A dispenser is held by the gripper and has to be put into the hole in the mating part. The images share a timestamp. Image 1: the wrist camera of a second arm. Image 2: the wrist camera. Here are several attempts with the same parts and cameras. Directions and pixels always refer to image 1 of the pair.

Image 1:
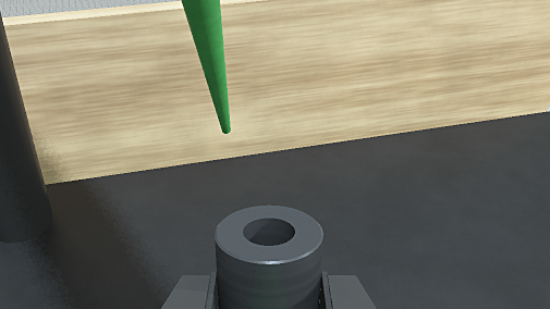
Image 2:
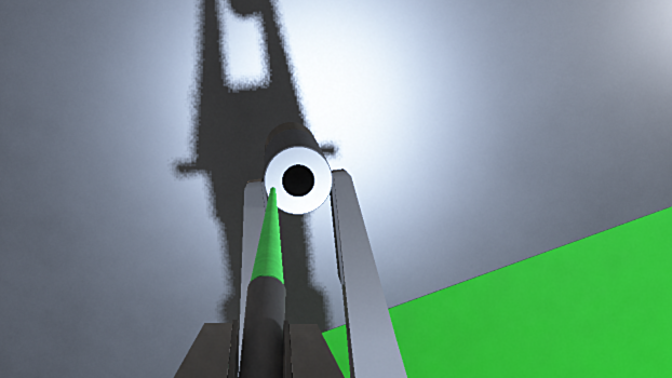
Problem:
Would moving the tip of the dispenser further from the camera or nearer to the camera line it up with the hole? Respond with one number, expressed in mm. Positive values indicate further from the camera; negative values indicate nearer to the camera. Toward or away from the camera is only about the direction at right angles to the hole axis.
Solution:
-3.0
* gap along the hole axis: 21.7 mm

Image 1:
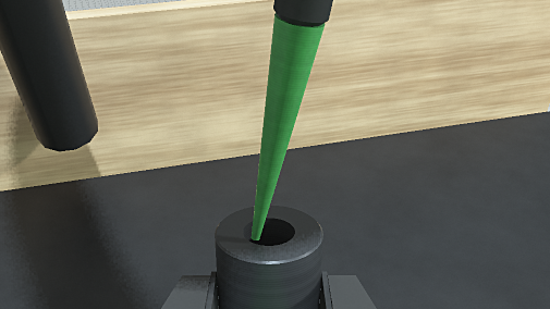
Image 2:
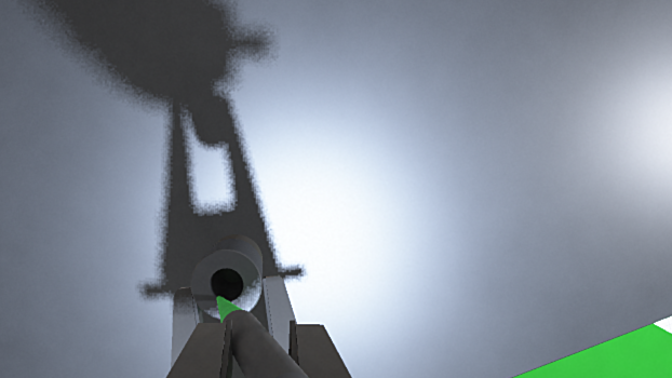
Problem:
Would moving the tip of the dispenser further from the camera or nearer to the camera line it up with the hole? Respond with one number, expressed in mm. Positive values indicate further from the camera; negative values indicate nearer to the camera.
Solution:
3.9
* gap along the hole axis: 0.9 mm

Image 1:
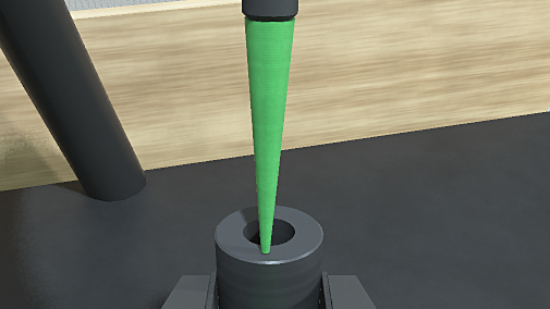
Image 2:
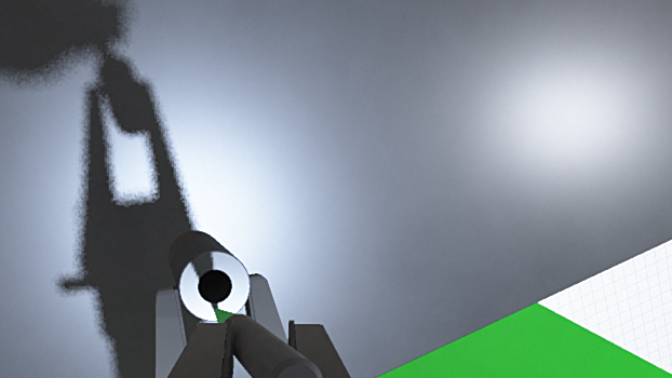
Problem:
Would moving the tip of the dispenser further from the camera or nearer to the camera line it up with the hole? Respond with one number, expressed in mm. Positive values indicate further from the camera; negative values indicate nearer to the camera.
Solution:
7.8
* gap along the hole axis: 0.2 mm

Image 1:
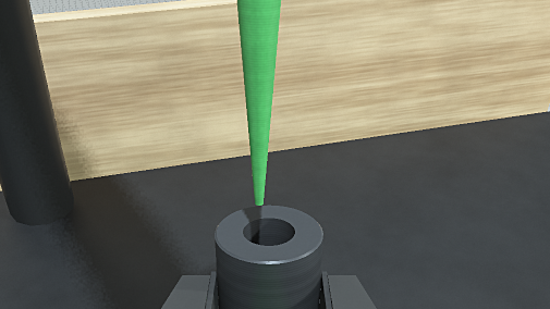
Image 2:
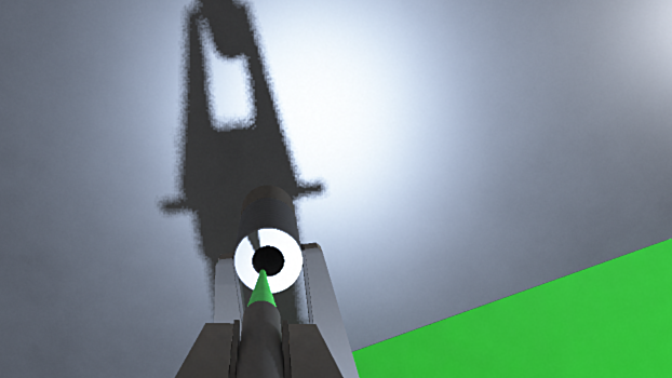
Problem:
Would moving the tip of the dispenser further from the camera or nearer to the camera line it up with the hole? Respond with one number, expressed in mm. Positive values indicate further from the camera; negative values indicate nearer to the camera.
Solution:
1.0
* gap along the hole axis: 7.4 mm

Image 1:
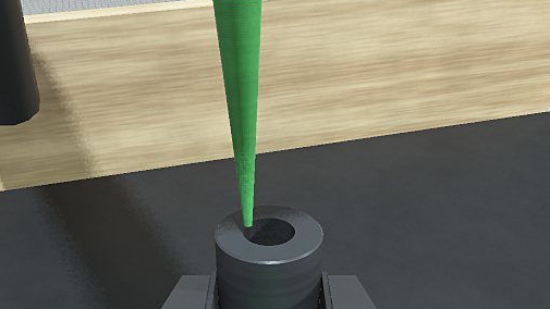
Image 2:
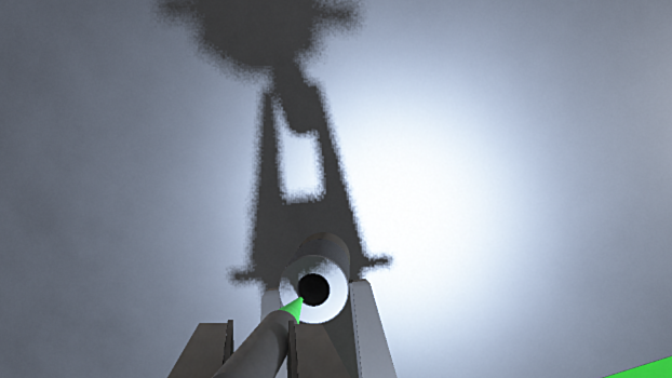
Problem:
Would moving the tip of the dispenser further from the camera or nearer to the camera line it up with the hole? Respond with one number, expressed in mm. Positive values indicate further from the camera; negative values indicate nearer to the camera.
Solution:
2.1
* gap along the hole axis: 3.0 mm
